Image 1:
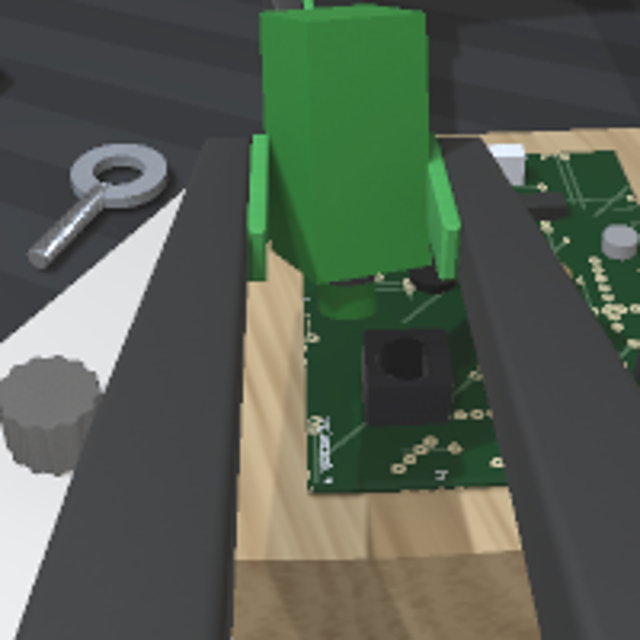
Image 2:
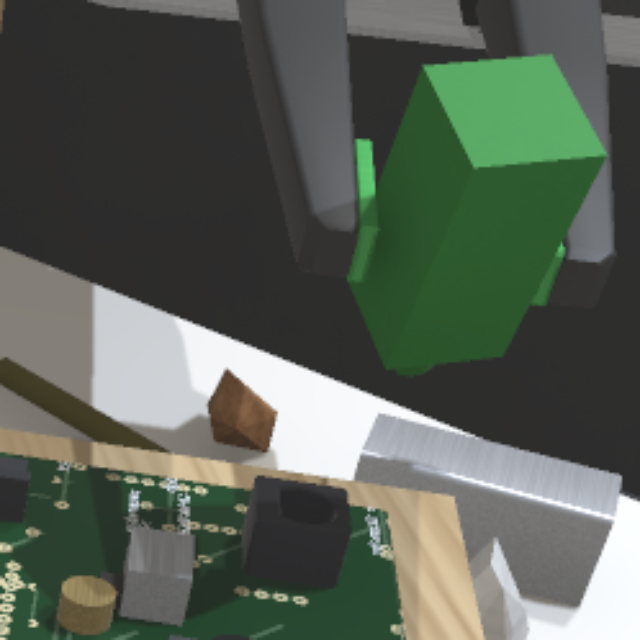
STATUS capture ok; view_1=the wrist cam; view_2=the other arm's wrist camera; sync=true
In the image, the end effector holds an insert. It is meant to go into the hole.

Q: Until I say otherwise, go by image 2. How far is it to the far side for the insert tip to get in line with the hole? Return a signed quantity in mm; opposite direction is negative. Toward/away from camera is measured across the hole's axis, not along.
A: -10.5
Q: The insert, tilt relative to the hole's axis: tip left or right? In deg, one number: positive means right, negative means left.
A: -5
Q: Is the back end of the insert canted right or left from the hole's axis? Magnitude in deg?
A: 5° right
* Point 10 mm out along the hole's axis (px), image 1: (411, 301)
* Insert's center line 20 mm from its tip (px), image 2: (462, 225)
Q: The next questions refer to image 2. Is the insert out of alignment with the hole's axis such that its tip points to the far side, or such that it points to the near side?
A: Far side
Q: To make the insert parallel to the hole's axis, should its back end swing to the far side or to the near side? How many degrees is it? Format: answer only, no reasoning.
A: 21° to the far side
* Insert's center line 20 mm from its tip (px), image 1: (344, 145)
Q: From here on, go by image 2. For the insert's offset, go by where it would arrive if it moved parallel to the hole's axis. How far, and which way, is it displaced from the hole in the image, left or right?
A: 6.7 mm right
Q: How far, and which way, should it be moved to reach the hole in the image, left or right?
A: 6.7 mm left
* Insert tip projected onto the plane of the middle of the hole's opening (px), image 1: (347, 407)
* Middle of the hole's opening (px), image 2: (302, 504)
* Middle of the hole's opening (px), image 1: (407, 357)
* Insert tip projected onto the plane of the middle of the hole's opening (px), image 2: (368, 478)
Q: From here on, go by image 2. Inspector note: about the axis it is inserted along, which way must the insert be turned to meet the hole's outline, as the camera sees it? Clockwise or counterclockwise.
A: clockwise
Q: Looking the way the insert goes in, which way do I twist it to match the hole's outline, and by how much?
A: Clockwise, 21°
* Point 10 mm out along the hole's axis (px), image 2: (322, 430)
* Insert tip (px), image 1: (349, 309)
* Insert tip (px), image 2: (405, 353)
